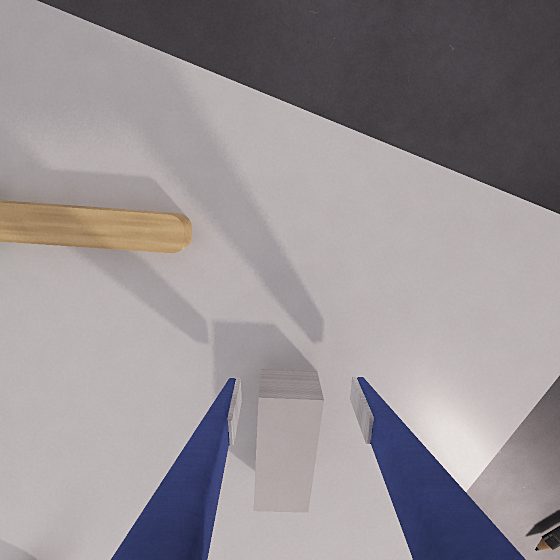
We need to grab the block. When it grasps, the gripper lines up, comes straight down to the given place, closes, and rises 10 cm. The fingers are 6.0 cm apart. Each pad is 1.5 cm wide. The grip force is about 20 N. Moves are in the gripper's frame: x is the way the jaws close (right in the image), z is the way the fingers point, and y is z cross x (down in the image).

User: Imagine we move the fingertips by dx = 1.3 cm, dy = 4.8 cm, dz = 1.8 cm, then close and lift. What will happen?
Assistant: A finger hits the block on the way in.

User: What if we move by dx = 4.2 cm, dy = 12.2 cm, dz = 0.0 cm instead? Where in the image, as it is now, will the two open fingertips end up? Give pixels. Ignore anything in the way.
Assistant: (309, 533) and (395, 532)

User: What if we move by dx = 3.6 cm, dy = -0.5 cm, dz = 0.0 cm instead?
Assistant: (307, 380) and (417, 379)

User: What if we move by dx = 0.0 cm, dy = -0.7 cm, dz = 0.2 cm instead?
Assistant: (241, 375) and (350, 374)

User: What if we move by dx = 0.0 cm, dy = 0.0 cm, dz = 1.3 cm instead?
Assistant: (244, 372) and (344, 372)
